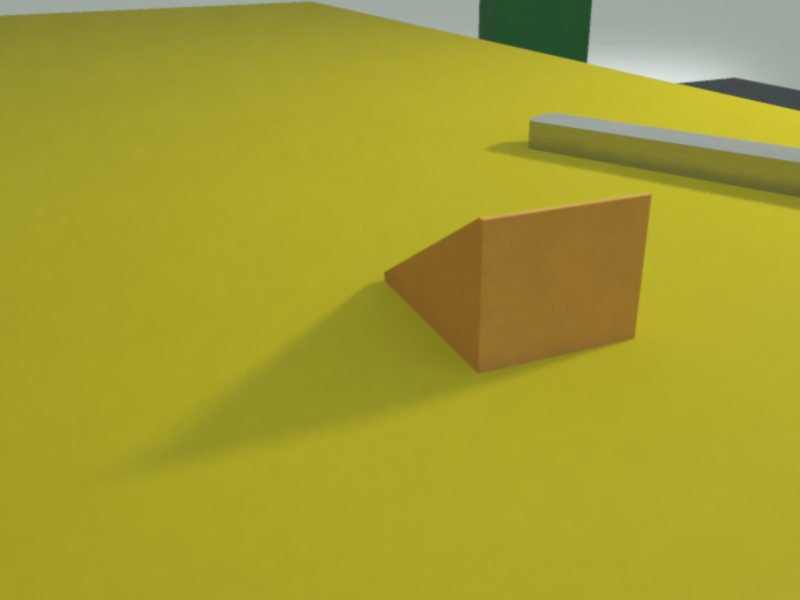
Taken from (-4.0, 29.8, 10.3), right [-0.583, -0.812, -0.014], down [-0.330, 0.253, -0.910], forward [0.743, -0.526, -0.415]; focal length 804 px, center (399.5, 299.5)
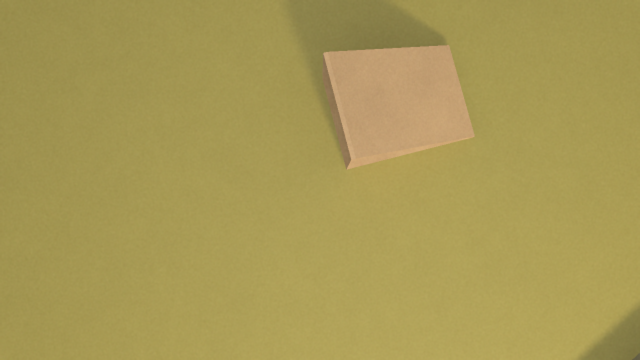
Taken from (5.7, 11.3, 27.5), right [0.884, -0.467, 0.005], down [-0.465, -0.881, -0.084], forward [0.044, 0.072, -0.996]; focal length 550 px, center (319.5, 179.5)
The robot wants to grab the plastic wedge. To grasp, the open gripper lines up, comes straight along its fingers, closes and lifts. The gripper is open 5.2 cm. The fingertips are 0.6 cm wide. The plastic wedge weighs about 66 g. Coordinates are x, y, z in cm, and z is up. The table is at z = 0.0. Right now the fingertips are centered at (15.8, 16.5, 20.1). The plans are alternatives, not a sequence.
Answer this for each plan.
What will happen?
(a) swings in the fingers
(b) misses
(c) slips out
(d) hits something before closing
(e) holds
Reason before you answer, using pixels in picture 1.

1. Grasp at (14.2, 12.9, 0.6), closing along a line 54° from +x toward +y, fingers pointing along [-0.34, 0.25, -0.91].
Open fingertips: (419, 256) and (577, 255)
Their height above the table: 0.6 cm
Way in: clear.
The fingers overlap it by 0.5 cm from their tips.
They meet a corner or a slope.
That's too steep for friction to hold.
Answer: c

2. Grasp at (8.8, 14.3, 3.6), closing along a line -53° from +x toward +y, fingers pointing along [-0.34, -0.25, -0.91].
Open fingertips: (597, 256) and (612, 191)
Their height above the table: 3.6 cm
Way in: clear.
The fingers overlap it by 0.8 cm from their tips.
They meet a corner or a slope.
That's too steep for friction to hold.
Answer: c
